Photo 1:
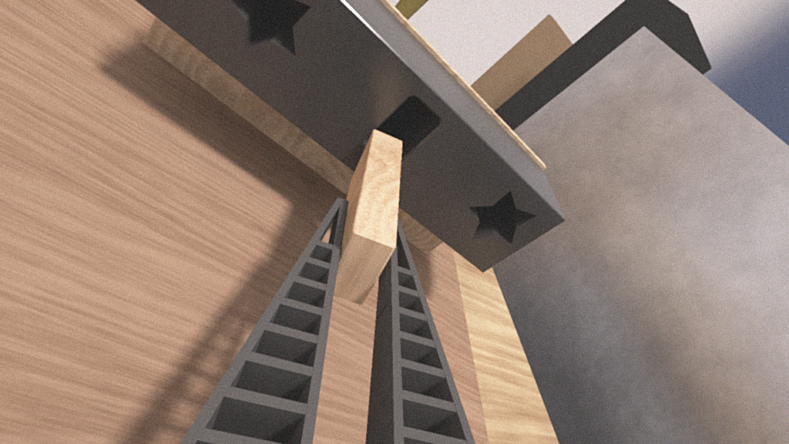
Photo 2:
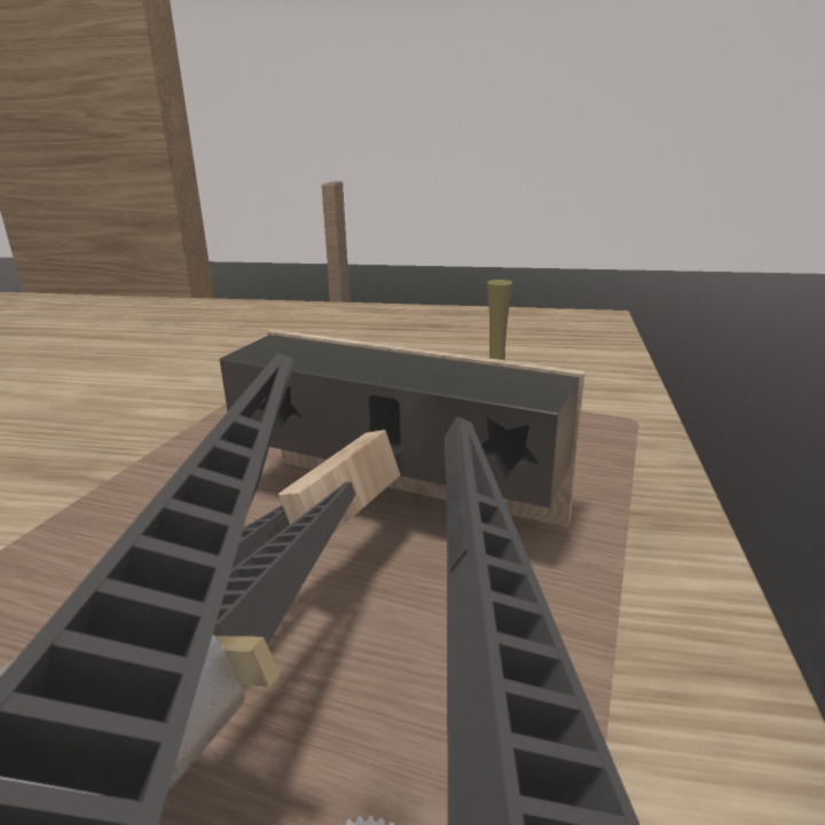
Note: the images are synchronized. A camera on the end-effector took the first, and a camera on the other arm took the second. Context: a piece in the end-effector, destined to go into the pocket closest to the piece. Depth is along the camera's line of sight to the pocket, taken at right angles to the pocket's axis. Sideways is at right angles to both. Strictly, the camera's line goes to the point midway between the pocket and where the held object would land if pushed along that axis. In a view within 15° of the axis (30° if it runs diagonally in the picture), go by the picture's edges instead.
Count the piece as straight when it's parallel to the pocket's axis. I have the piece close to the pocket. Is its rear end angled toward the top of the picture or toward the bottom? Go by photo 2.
Top
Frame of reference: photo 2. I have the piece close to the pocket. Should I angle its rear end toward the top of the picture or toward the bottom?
Bottom
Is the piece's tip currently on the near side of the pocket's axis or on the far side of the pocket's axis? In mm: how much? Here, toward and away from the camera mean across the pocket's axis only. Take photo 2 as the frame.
Far side, 12 mm
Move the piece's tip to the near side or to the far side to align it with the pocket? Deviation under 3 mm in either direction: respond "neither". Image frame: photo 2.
Near side
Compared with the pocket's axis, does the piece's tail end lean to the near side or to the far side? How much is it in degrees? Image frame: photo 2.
Far side, 1°
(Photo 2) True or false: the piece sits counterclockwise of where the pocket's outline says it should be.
True.
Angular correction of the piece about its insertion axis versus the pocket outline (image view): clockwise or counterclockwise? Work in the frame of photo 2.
clockwise
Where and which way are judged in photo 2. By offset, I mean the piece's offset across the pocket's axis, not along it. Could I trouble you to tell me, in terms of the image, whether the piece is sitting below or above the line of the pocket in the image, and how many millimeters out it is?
Below, 11 mm
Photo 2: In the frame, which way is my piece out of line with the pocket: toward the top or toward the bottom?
bottom
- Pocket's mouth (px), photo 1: x=401, y=133
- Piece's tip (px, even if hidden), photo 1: x=376, y=160
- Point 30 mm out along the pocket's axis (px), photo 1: x=401, y=171
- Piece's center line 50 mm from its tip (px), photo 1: x=364, y=228
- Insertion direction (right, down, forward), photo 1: [0.02, -0.62, 0.78]
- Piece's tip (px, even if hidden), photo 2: x=383, y=454
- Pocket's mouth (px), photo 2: x=384, y=424
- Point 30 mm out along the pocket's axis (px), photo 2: x=355, y=450
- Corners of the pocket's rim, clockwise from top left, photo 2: x=367, y=395, x=398, y=400, x=400, y=453, x=370, y=447
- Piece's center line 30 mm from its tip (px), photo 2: x=351, y=478
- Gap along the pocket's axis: 3 mm
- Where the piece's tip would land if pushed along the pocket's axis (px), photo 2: x=385, y=452
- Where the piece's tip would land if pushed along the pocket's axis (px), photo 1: x=376, y=157
